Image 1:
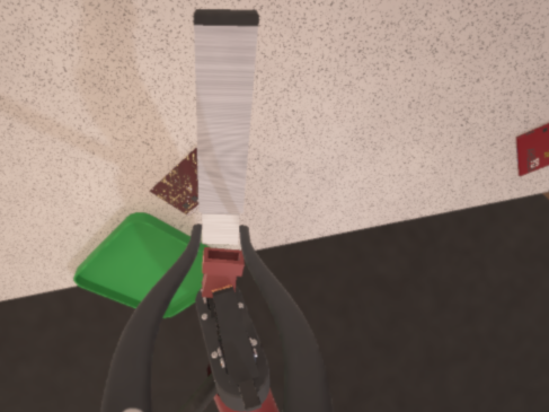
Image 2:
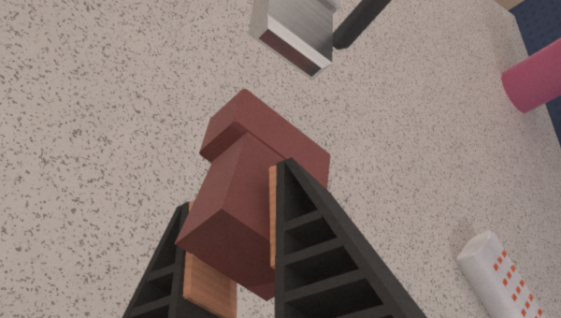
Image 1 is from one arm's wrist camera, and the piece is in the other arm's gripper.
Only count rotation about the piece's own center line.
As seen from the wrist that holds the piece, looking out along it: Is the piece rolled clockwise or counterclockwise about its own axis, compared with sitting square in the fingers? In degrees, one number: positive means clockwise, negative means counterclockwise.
-15
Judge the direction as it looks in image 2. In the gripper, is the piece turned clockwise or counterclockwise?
counterclockwise
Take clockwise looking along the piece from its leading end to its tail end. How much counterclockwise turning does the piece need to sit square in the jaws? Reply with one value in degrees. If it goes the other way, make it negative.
15
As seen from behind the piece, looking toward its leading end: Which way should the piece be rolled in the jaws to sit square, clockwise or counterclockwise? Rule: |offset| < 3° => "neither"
clockwise
